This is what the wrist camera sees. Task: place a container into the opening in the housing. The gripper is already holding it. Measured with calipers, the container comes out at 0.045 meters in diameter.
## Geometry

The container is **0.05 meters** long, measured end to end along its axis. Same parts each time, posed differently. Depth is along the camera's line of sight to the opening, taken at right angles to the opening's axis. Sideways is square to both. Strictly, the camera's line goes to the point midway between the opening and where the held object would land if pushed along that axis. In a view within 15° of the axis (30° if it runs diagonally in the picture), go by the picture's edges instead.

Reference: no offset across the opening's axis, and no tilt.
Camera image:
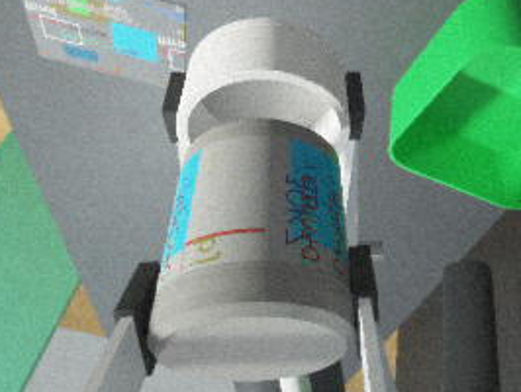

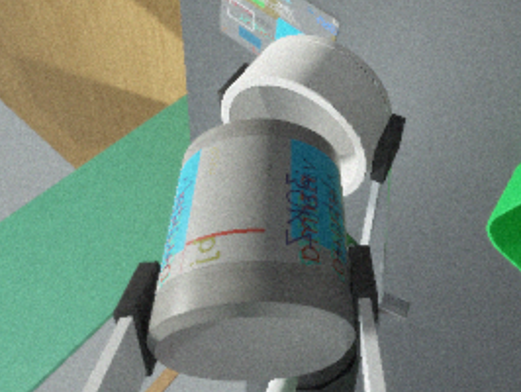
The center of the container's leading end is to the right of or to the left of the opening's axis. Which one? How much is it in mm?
left, 2.9 mm

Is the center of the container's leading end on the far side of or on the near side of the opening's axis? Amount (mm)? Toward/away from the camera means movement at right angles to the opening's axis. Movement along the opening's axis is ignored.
near side, 6.6 mm

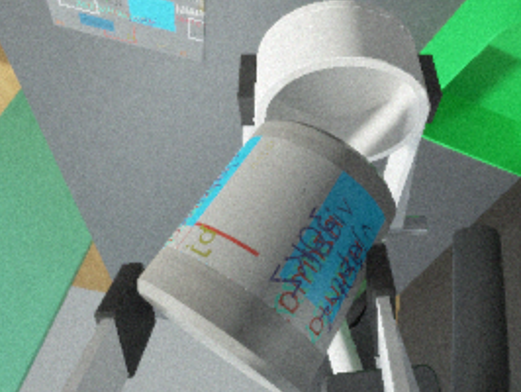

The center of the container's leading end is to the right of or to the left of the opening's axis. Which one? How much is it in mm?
left, 6.1 mm

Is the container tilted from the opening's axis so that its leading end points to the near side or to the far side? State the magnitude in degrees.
near side, 1°

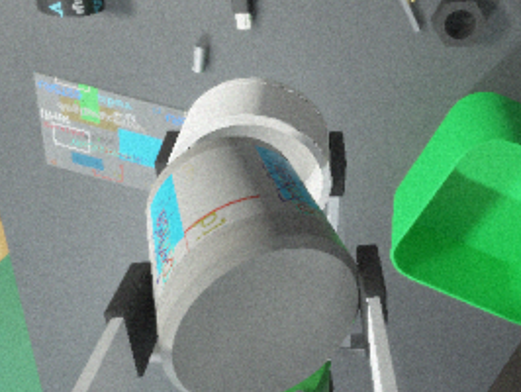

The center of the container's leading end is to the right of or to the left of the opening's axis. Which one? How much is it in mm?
left, 6.8 mm

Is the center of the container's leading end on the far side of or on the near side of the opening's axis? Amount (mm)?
near side, 1.3 mm

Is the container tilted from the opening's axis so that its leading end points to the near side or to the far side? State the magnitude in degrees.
far side, 11°

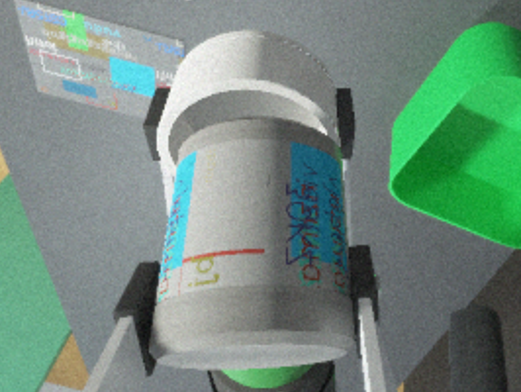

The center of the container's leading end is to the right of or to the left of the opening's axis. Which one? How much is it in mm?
right, 3.6 mm

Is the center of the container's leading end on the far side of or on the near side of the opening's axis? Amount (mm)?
near side, 4.7 mm

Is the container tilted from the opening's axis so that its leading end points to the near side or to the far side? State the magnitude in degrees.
near side, 15°

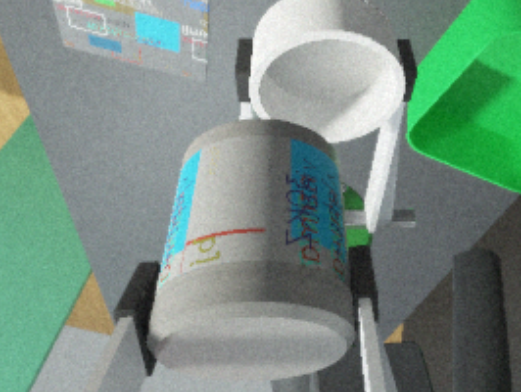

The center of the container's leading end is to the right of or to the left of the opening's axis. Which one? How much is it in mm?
left, 20.8 mm

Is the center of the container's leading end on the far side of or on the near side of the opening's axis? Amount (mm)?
near side, 0.4 mm

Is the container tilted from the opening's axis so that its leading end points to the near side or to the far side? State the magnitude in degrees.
0°

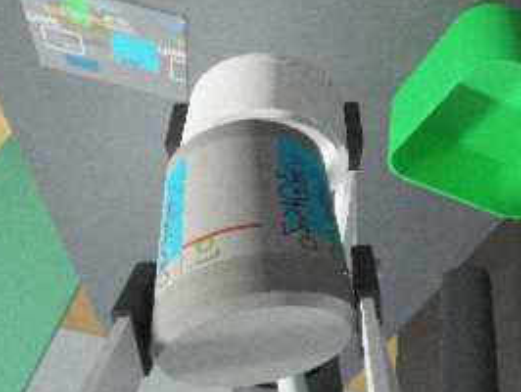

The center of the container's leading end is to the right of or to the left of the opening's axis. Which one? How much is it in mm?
left, 5.3 mm

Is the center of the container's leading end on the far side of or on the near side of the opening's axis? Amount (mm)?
near side, 8.1 mm

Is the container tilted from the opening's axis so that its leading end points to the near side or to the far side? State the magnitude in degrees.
far side, 3°

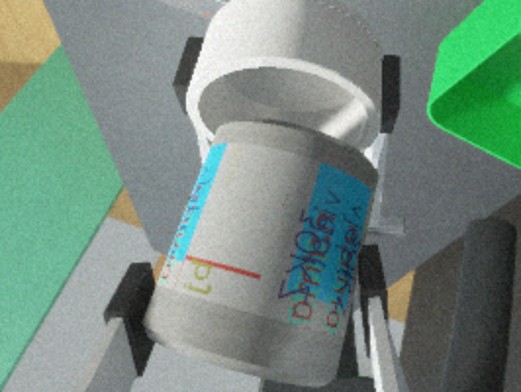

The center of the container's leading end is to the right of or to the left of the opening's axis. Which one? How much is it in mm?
right, 5.3 mm

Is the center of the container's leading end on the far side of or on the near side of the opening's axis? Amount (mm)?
far side, 2.2 mm

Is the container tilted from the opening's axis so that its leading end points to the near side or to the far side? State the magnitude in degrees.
near side, 13°
